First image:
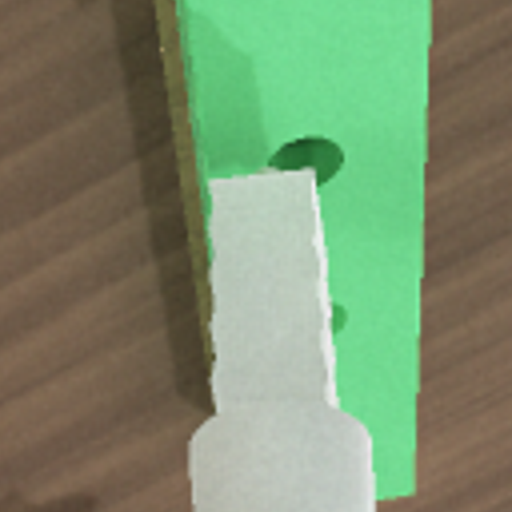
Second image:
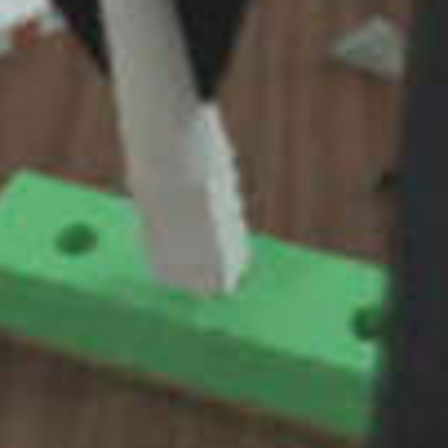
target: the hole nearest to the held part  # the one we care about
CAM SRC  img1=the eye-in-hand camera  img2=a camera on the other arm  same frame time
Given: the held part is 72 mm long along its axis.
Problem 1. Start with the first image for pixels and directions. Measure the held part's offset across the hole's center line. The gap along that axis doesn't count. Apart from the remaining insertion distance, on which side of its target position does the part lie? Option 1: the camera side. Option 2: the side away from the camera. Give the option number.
1
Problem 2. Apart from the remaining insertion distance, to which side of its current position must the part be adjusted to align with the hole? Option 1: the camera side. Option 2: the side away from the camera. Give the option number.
2
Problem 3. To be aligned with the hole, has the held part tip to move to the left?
No
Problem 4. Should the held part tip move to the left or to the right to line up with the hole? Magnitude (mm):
Right, 4 mm
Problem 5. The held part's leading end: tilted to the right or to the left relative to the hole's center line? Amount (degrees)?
Right, 8 degrees
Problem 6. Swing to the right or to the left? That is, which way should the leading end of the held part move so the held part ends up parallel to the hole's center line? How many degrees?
Left, 8 degrees
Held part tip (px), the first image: [267, 178]
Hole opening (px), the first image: [305, 163]
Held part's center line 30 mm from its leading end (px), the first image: [279, 432]
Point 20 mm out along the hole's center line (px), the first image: [348, 324]
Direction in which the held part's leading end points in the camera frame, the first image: [0.02, -0.75, 0.66]
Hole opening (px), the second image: [220, 280]
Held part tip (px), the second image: [205, 288]
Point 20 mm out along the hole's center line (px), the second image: [215, 188]
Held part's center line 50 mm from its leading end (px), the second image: [158, 70]
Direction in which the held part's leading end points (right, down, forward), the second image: [0.10, 0.80, 0.60]
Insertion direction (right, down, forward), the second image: [0.01, 0.87, 0.50]
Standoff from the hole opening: 2 mm
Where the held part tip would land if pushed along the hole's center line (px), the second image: [206, 296]
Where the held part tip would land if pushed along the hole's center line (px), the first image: [264, 165]
